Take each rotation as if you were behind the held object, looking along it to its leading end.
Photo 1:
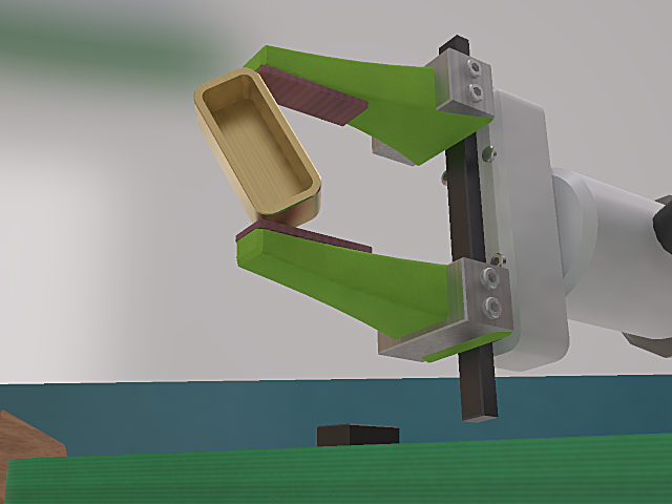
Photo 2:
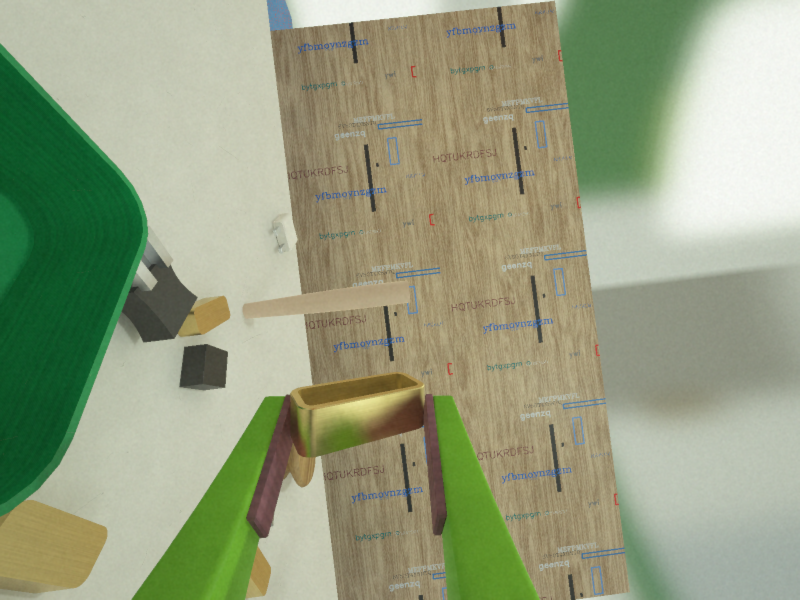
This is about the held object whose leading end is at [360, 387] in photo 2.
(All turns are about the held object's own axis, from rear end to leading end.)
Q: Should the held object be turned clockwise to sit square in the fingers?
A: no
